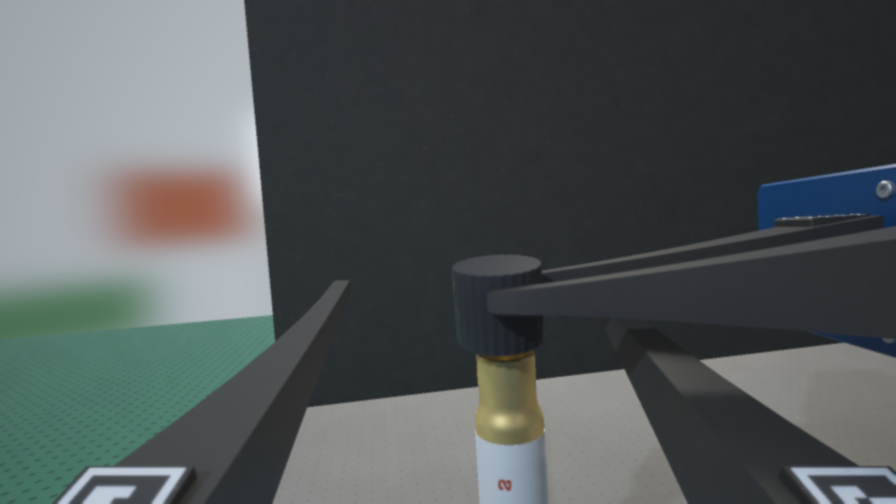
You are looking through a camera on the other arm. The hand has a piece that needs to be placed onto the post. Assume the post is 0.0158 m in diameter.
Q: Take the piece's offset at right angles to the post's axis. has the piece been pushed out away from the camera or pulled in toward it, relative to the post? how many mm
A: pulled in toward the camera, 1.8 mm

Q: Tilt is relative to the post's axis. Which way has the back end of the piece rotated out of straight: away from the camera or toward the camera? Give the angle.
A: Toward the camera, 8°

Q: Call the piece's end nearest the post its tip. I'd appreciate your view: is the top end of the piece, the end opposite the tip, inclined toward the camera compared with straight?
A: Yes

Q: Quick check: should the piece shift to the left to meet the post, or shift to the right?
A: It should shift to the right.

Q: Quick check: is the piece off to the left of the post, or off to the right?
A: It's off to the left.

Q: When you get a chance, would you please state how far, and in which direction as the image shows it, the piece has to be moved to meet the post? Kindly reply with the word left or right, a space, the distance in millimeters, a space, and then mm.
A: right 1.1 mm
